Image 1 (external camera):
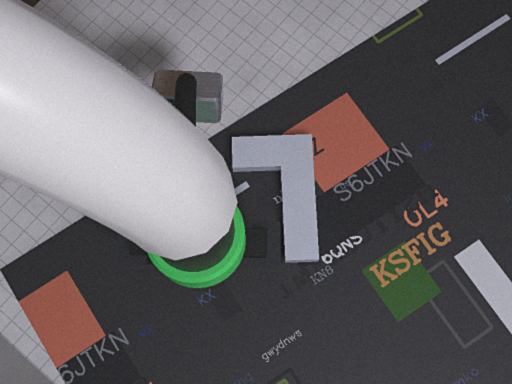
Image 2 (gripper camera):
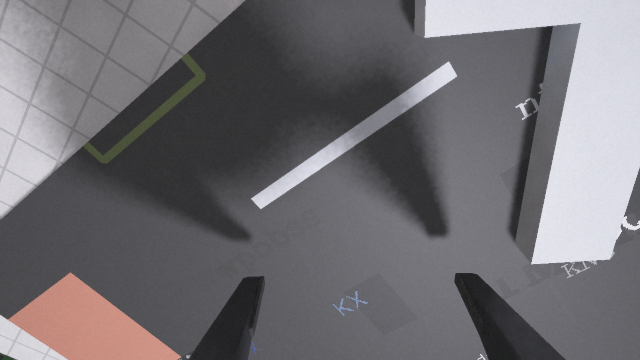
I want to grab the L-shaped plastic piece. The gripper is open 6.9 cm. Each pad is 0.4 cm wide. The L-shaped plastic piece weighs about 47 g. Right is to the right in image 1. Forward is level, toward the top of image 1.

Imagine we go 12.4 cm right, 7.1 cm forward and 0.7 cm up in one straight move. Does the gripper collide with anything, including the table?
No.
